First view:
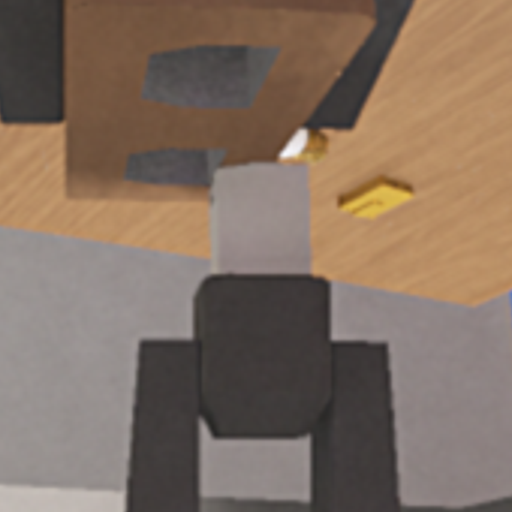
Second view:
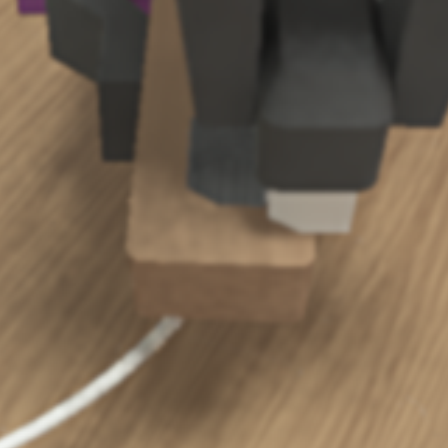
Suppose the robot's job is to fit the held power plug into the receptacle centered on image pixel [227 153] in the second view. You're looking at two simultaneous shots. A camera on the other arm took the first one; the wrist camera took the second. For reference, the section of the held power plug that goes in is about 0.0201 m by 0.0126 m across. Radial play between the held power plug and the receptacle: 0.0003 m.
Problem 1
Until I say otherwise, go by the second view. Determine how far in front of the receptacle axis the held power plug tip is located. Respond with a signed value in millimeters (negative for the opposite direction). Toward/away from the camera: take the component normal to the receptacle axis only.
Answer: 4
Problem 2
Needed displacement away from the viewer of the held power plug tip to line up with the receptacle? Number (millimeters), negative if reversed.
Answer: 4
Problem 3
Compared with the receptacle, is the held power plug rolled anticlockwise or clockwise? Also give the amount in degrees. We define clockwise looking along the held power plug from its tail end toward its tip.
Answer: anticlockwise, 3°
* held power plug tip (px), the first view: (255, 179)
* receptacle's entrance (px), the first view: (172, 168)
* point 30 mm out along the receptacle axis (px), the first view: (174, 378)
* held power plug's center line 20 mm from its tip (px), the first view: (257, 314)
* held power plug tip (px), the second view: (305, 180)
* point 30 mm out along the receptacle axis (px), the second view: (229, 29)
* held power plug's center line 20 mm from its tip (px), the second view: (315, 104)
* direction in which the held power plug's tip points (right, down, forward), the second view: [0.02, 0.41, 0.91]
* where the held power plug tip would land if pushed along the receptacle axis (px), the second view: (305, 181)
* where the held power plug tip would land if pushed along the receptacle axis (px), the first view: (255, 178)
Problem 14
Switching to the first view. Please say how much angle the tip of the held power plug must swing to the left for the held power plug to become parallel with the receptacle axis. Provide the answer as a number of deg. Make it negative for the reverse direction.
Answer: 0
